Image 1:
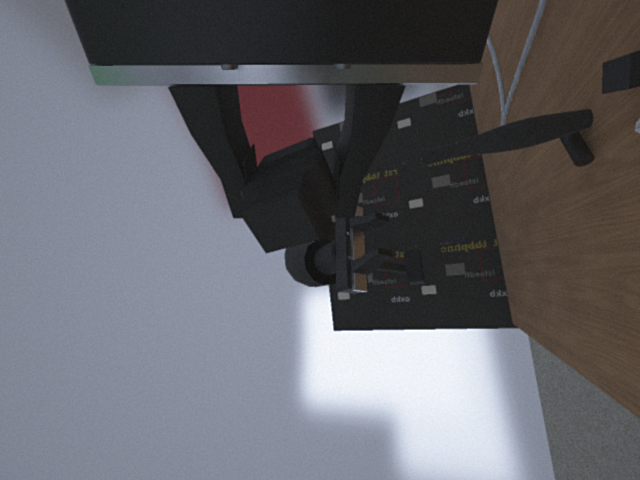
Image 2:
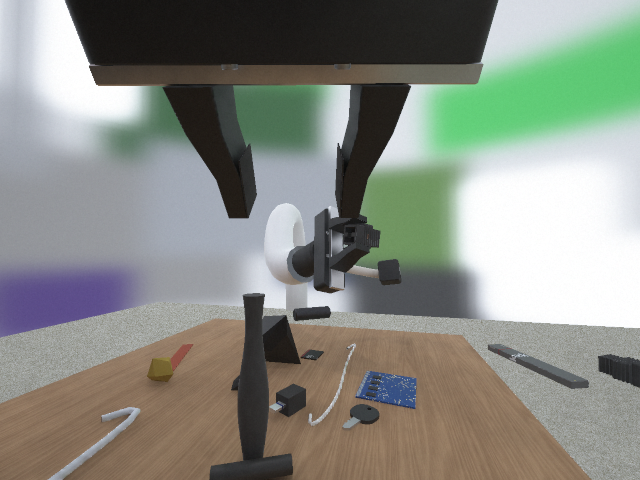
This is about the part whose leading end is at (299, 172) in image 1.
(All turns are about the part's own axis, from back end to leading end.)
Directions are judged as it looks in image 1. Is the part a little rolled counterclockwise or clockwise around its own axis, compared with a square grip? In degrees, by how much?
counterclockwise, 23.1°

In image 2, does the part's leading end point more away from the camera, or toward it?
toward
